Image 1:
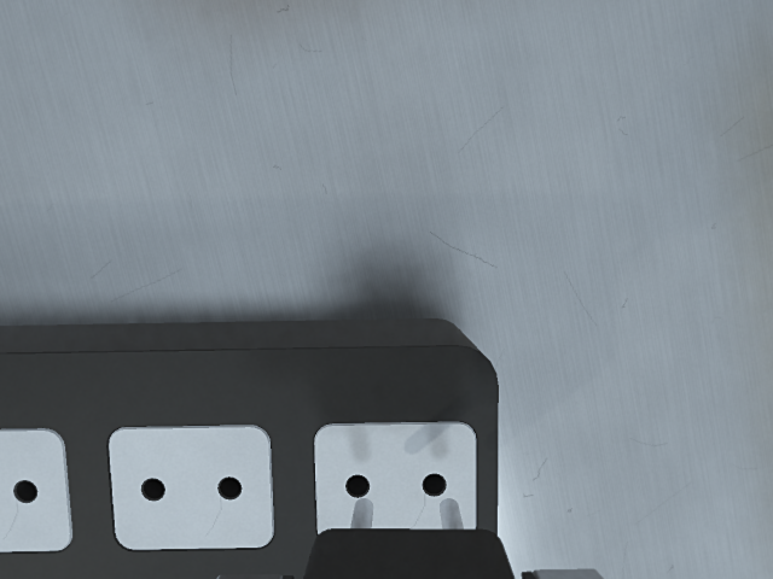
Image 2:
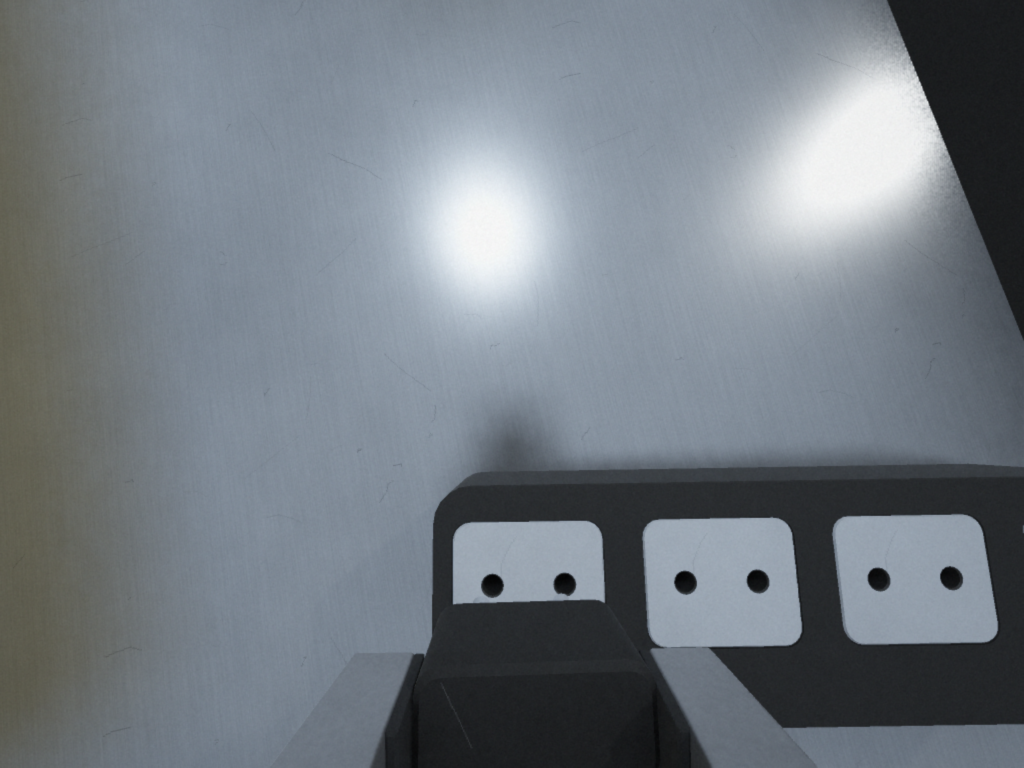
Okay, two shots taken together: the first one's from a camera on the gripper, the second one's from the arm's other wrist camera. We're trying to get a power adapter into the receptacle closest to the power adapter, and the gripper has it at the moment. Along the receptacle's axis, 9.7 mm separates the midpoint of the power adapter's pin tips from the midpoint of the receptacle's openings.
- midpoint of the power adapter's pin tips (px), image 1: (406, 506)
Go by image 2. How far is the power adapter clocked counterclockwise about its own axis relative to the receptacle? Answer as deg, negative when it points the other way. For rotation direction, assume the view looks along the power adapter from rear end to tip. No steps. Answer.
0
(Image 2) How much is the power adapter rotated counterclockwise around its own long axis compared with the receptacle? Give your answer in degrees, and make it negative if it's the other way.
0
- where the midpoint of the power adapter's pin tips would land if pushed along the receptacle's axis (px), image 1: (404, 482)
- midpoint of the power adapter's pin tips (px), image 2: (521, 603)
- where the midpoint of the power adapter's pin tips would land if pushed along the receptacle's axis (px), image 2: (520, 588)
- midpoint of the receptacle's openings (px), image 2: (528, 585)
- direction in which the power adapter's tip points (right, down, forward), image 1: [0.03, -0.09, 1.00]
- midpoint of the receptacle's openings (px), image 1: (396, 485)
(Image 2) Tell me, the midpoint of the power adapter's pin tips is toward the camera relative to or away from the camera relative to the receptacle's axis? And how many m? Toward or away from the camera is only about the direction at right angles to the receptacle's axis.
away, 0.001 m
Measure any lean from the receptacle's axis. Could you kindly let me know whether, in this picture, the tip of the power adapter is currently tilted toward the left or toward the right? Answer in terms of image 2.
The tip is tilted toward the left.
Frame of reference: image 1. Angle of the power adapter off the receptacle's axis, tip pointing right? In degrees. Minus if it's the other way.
2
